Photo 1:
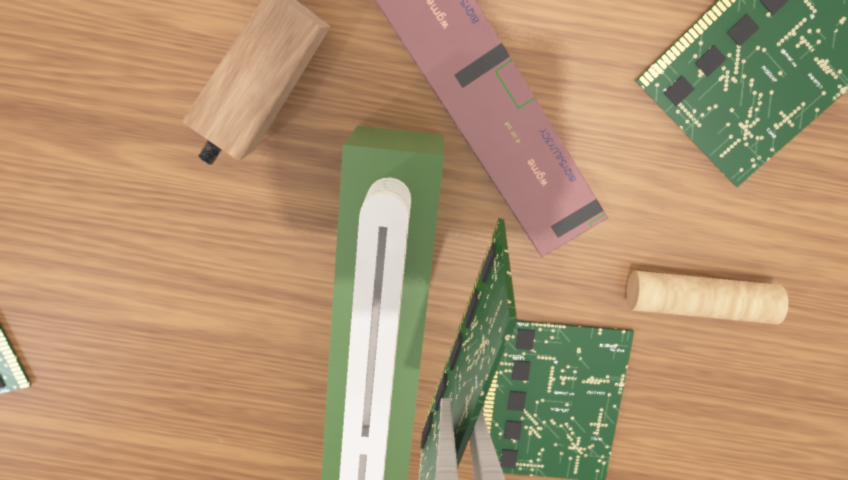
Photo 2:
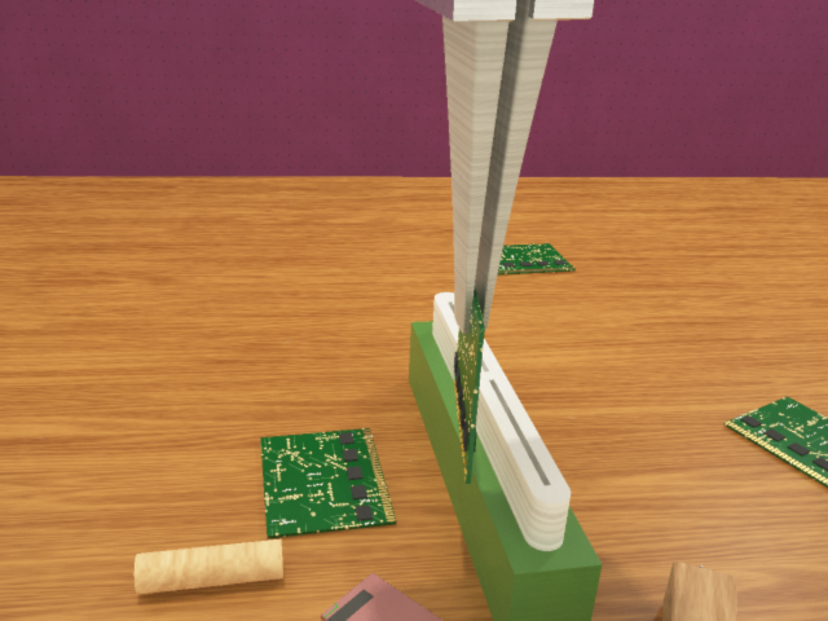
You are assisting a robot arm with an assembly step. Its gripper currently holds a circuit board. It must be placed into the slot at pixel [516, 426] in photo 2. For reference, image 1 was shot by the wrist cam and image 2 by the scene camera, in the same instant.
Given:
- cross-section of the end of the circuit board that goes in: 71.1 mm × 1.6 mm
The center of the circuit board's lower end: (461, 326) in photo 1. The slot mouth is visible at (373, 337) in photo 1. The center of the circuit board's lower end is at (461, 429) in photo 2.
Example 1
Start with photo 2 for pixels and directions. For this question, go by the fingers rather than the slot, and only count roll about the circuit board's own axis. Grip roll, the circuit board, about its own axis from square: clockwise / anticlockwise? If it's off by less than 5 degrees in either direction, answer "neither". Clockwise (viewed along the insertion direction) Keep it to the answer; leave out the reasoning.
clockwise
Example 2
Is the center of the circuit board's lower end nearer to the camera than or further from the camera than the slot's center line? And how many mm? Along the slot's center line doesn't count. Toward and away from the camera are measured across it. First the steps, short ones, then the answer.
Photo 2: leading end at (461, 429), slot at (516, 426)
Photo 1: leading end at (461, 326), slot at (373, 337)
Let g be the gap along the axis, d the offset away from photo 2's camera, and s the offset to the right in photo 2
s ≈ -20.7 mm
In photo 2 it looks -3.7 mm out along the axis: 0.83 g + 0.56 d + 0.02 s = -3.7
In photo 1 it looks -8.3 mm out along the axis: 0.46 g + 0.87 d - 0.2 s = -8.3
Solving: g = 8.8 mm, d = -19.0 mm
So: nearer, 19.0 mm
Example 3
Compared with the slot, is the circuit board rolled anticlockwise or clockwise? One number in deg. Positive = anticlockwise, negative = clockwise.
-11
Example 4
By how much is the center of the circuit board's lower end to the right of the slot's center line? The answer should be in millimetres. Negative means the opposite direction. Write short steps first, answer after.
Leading end at (461, 429), slot at (516, 426)
Gap along the axis ≈ 8.8 mm
Pushed straight in, it lands at (459, 448)
Its miss has a component of 54.2 px to the left
Scale that way ≈ 2.62 px/mm
Offset = 54.2 / 2.62 = 20.7 mm
So: -20.7
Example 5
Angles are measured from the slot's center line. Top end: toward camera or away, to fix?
toward
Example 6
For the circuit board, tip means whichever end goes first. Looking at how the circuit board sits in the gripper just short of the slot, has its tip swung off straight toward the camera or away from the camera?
Its tip has swung 5° toward the camera.
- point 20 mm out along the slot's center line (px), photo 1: (366, 369)
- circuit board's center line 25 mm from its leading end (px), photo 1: (460, 375)
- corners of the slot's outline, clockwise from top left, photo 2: (488, 380), (494, 379), (550, 484), (543, 484)
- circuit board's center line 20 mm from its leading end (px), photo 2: (465, 380)
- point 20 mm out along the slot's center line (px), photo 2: (521, 383)
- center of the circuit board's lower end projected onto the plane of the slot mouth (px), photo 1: (460, 314)
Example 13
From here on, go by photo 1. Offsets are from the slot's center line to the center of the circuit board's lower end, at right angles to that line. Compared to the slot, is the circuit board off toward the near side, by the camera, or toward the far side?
Toward the near side, 10.4 mm.
